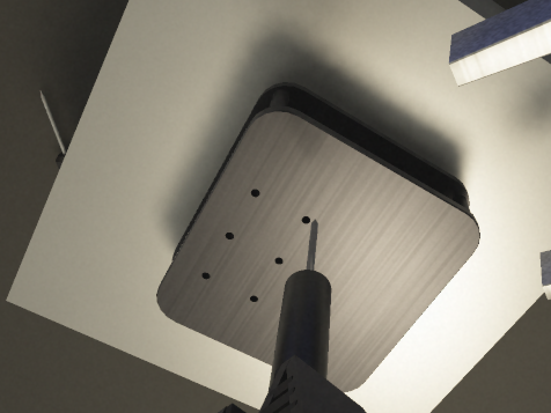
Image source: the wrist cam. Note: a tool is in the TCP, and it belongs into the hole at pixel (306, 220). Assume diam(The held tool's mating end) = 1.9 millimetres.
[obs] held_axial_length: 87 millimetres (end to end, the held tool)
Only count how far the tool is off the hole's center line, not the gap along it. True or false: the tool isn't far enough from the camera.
True
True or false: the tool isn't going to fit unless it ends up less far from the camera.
False
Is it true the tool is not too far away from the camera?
Yes
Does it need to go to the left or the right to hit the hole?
left
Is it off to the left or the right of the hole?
right
